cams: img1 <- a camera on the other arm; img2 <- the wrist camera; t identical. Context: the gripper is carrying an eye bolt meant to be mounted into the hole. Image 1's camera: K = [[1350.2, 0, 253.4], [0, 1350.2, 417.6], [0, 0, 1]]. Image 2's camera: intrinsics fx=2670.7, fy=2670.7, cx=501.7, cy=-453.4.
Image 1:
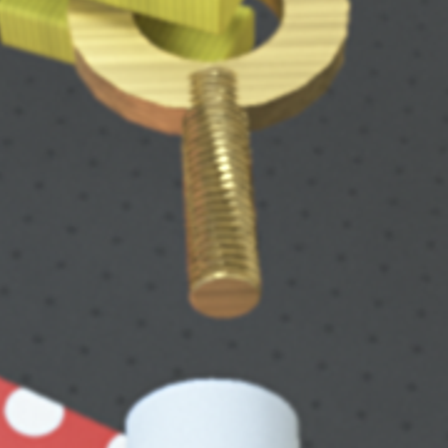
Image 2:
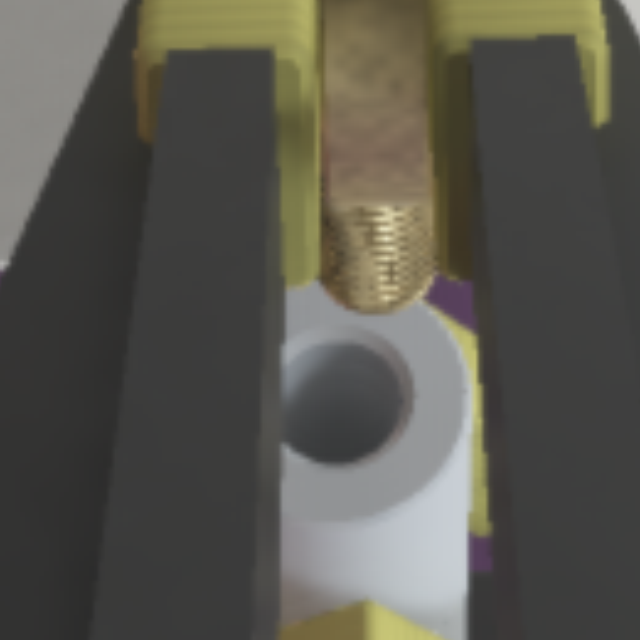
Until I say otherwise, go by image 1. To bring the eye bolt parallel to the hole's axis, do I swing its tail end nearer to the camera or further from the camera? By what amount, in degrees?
0°

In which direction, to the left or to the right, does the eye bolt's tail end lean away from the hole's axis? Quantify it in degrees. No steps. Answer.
2° left

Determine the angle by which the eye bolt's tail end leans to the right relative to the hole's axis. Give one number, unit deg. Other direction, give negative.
-2

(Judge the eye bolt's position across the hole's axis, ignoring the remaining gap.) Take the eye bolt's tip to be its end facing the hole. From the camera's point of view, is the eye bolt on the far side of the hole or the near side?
The near side

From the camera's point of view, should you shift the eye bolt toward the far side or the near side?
The far side
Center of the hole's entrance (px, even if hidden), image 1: [212, 424]
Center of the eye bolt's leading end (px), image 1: [225, 297]
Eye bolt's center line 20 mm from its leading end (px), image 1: [217, 160]
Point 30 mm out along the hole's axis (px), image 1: [209, 204]
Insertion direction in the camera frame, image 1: [0.03, 0.85, -0.52]
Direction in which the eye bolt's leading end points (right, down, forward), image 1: [0.06, 0.85, -0.52]
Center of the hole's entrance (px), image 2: [336, 396]
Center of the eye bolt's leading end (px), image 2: [376, 260]
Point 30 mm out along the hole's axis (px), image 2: [325, 149]
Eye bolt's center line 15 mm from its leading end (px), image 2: [373, 136]
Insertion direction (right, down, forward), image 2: [-0.02, 0.70, 0.71]
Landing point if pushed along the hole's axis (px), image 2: [378, 371]
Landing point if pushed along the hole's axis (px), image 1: [227, 410]
